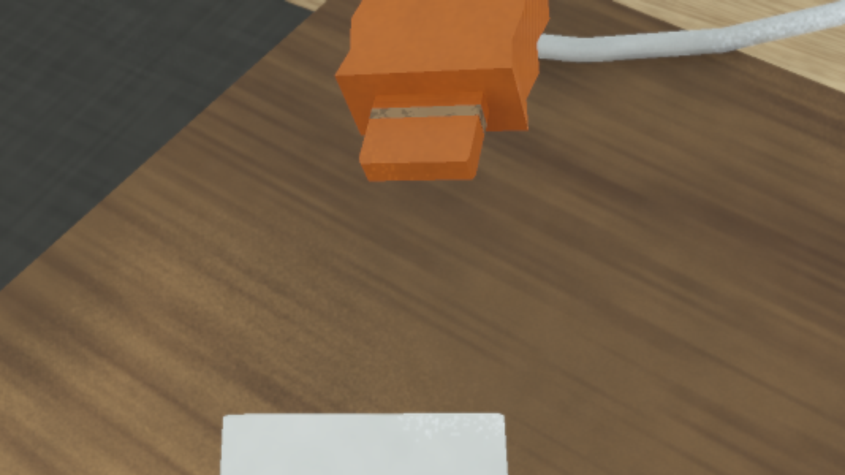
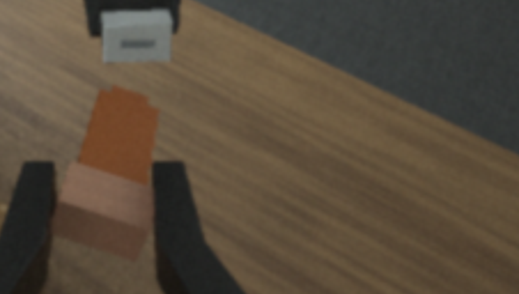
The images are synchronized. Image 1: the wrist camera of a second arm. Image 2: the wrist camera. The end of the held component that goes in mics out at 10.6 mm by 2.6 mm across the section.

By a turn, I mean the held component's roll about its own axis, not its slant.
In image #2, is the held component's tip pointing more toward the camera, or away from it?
Away

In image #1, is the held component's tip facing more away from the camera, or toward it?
Toward

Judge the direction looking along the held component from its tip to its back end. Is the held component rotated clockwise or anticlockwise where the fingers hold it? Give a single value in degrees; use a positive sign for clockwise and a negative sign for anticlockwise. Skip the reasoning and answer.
-18
